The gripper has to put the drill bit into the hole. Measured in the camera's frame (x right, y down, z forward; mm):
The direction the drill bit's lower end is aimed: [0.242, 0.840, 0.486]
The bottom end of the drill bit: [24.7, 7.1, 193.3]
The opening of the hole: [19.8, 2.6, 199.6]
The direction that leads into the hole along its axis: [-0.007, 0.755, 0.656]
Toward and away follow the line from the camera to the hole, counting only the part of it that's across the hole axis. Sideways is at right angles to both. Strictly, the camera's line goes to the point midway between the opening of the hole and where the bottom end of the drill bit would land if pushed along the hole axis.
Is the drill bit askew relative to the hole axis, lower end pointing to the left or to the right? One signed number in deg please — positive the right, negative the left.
16

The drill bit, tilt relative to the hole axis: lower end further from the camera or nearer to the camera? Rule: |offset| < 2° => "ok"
nearer

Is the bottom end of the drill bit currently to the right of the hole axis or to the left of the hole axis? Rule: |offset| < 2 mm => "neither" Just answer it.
right

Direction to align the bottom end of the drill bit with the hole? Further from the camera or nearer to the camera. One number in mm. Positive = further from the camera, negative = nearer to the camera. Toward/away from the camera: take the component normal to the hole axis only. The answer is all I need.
7
